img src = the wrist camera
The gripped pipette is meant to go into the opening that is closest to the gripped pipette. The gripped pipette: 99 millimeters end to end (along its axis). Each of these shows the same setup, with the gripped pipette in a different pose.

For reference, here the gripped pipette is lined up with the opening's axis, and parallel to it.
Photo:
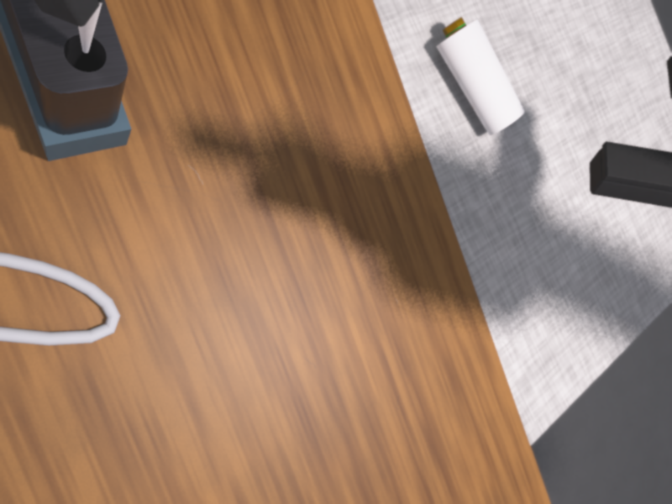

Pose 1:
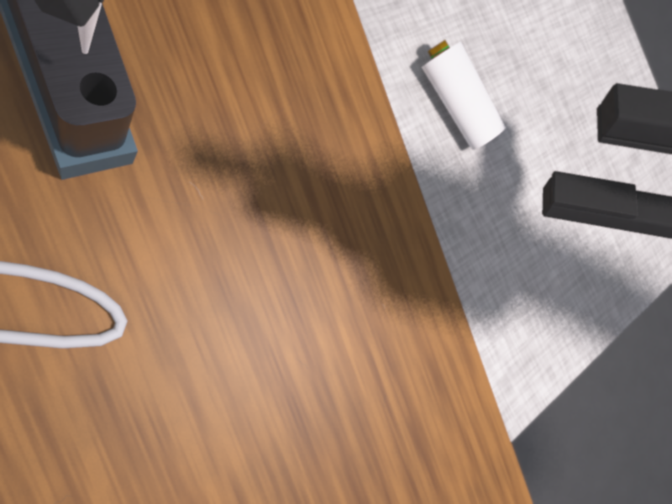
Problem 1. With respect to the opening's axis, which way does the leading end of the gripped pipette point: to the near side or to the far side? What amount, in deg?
0°
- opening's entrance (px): (98, 89)
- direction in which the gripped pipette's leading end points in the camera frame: [-0.45, 0.10, 0.89]

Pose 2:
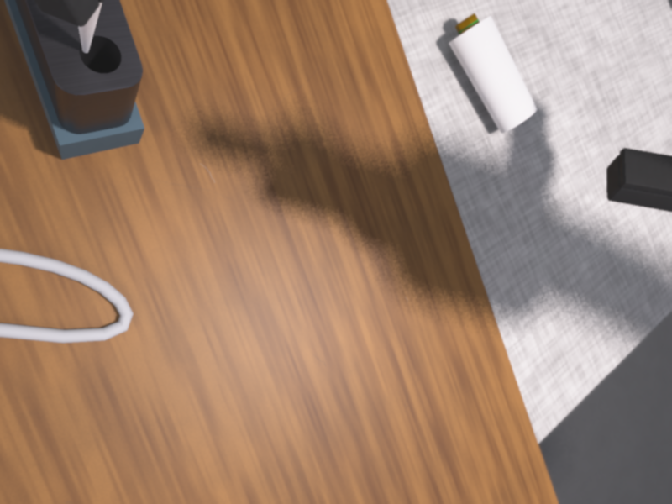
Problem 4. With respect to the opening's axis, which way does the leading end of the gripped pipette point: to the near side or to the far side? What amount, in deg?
1° to the near side
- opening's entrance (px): (100, 54)
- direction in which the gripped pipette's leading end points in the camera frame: [-0.45, 0.09, 0.89]

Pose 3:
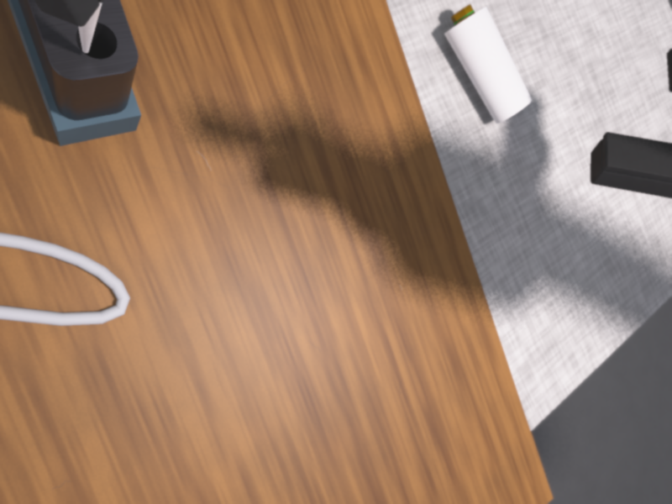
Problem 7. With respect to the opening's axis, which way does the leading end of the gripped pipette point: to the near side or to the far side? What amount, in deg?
2° to the near side
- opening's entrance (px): (96, 40)
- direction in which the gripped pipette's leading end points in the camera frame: [-0.45, 0.09, 0.89]

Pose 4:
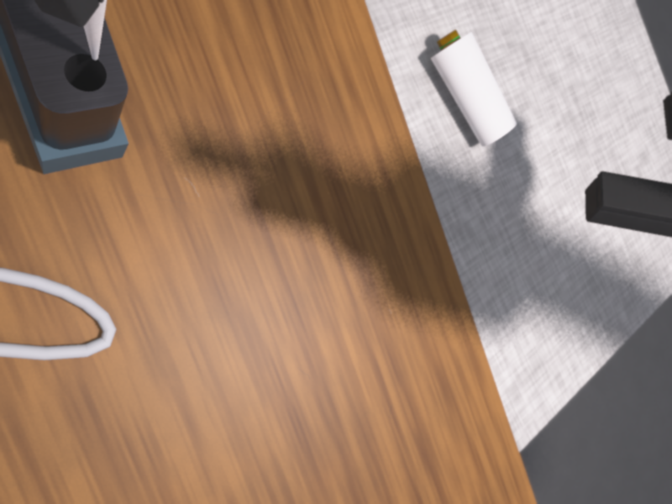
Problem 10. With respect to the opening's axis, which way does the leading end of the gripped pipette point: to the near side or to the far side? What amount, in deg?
2° to the near side
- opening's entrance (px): (85, 72)
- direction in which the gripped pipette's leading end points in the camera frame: [-0.39, 0.13, 0.91]

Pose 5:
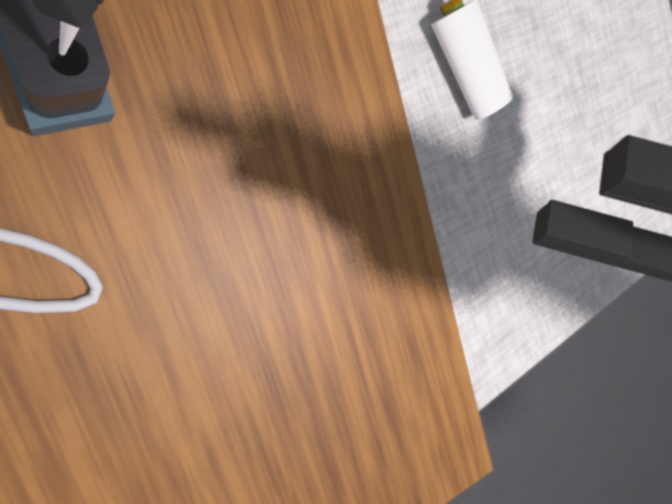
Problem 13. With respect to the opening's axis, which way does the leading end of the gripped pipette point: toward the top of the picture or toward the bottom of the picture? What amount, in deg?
11° down
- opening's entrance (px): (67, 56)
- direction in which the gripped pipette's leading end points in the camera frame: [-0.56, 0.13, 0.82]

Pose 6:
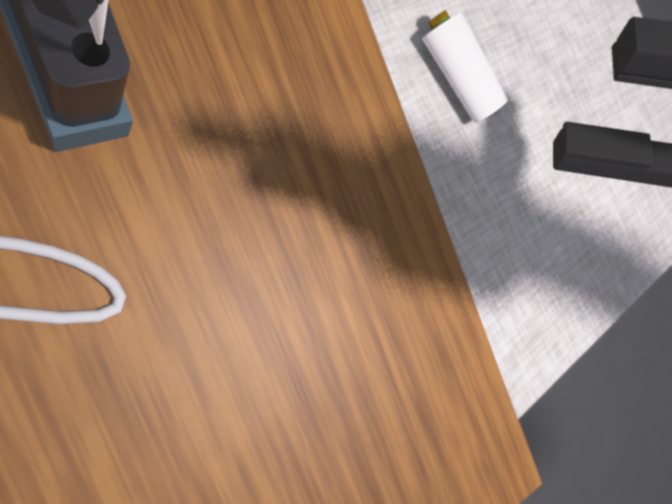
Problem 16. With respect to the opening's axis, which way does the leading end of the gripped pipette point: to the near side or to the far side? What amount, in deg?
4° to the far side
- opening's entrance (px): (90, 49)
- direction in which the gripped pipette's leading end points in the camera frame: [-0.38, 0.04, 0.92]
